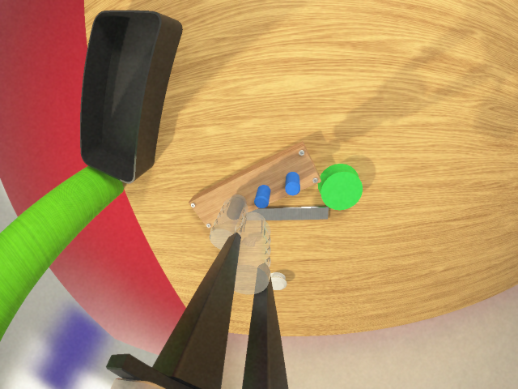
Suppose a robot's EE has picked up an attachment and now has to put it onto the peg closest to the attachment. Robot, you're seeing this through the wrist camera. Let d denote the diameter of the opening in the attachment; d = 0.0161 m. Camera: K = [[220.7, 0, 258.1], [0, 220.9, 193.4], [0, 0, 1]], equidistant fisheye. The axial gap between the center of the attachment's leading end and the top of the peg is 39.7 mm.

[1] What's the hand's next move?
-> Tilt the attachment's rear end 3.7° to the left and 6.5° away from the viewer, pivoting on its leading end. Shift the attachment 3 mm to the right and 3 mm away from the viewer. Then slide it straight on.
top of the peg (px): (261, 203)
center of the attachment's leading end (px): (253, 222)
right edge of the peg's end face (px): (266, 204)
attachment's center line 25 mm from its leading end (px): (251, 238)
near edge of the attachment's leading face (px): (256, 212)
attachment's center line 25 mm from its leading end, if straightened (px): (249, 240)
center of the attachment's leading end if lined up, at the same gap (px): (255, 225)
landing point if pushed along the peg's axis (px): (259, 199)
